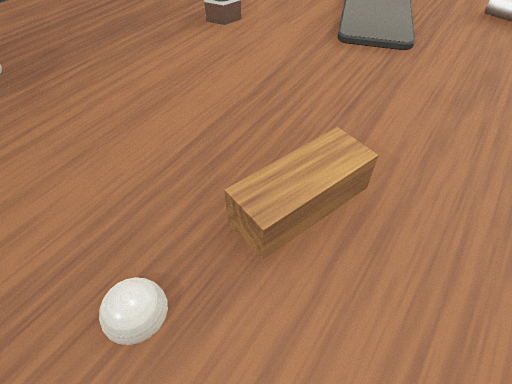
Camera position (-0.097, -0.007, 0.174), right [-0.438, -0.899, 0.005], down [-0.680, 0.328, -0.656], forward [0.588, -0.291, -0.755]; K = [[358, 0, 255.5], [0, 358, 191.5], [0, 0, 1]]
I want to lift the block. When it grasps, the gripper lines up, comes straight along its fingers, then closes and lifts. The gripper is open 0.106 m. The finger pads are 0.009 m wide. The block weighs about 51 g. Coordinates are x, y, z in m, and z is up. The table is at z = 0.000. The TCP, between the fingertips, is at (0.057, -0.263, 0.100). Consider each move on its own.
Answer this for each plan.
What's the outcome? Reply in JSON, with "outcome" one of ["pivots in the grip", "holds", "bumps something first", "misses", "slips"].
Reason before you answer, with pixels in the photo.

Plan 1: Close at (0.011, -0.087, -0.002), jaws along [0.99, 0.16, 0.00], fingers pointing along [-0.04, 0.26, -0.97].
Open fingertips: (247, 167) and (359, 283)
Their height above the table: -0.002 m
Way in: a finger hits the table at (368, 278).
Answer: {"outcome": "bumps something first"}

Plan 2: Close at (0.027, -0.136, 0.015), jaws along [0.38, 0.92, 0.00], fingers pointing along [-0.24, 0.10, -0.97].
Open fingertips: (269, 161) and (432, 155)
Their height above the table: 0.015 m
Way in: clear.
The fingers overlap it by 0.016 m from their tips.
They meet a corner or a slope.
That's too steep for friction to hold.
Answer: {"outcome": "slips"}

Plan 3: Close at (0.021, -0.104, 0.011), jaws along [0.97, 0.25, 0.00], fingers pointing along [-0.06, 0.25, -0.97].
Open fingertips: (256, 140) and (383, 240)
Their height above the table: 0.011 m
Way in: clear.
The fingers overlap it by 0.020 m from their tips.
Width at the pads: 0.033 m
Once gripped, the pads press on it head-on.
Weight: about 51 g
Center of mass: (302, 188)
The pads can hold that.
Answer: {"outcome": "holds"}

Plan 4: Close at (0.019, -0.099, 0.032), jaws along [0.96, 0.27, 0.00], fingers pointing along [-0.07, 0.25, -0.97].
Open fingertips: (250, 119) and (391, 220)
Their height above the table: 0.032 m
Way in: clear.
Between the pads: nothing. They close 0.002 m short of it.
Answer: {"outcome": "misses"}

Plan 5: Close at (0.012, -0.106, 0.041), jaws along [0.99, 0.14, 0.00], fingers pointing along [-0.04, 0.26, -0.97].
Open fingertips: (273, 107) and (409, 222)
Their height above the table: 0.041 m
Way in: clear.
Between the pads: nothing. They close 0.011 m short of it.
Answer: {"outcome": "misses"}

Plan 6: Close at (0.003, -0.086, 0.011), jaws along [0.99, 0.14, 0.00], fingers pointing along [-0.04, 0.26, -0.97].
Open fingertips: (251, 161) and (371, 286)
Their height above the table: 0.011 m
Way in: clear.
The fingers overlap it by 0.020 m from their tips.
Width at the pads: 0.034 m
Once gripped, the pads press on it about 5° from head-on.
Weight: about 51 g
Center of mass: (302, 188)
The pads can hold that.
Answer: {"outcome": "holds"}

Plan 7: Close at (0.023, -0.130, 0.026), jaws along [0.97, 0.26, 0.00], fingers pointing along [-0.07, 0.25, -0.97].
Open fingertips: (290, 110) and (428, 201)
Their height above the table: 0.026 m
Way in: clear.
The fingers overlap it by 0.004 m from their tips.
Width at the pads: 0.033 m
Once gripped, the pads press on it head-on.
Weight: about 51 g
Center of mass: (302, 188)
The pads can hold that.
Answer: {"outcome": "holds"}

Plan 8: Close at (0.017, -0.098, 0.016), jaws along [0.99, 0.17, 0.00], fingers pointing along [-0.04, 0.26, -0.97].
Open fingertips: (256, 137) and (377, 247)
Their height above the table: 0.016 m
Way in: clear.
The fingers overlap it by 0.015 m from their tips.
Width at the pads: 0.033 m
Once gripped, the pads press on it head-on.
Weight: about 51 g
Center of mass: (302, 188)
The pads can hold that.
Answer: {"outcome": "holds"}
